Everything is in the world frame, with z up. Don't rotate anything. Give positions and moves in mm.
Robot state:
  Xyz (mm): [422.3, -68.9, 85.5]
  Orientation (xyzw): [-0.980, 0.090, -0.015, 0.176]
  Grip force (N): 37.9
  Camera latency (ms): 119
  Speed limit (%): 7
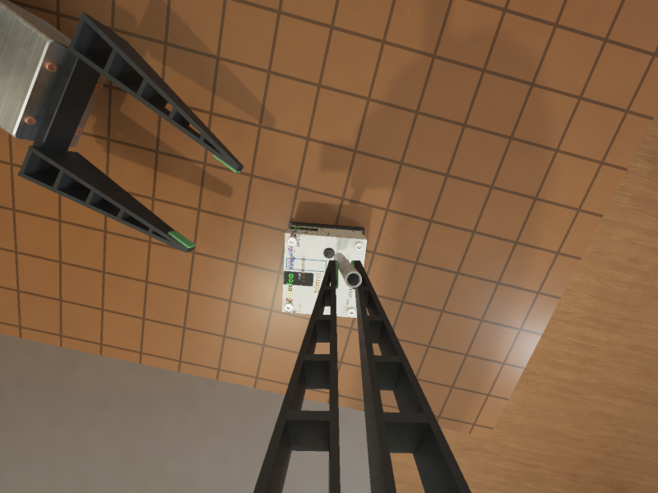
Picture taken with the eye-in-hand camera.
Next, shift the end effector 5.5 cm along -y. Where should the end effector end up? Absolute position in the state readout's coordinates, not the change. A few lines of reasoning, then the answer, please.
Now at [422.3, -68.9, 85.5]
Move by [0.0, -55.0, 0.0]
x: 422.3 + 0.0 = 422.3
y: -68.9 - 55.0 = -123.9
z: 85.5 + 0.0 = 85.5
=> [422.3, -123.9, 85.5]
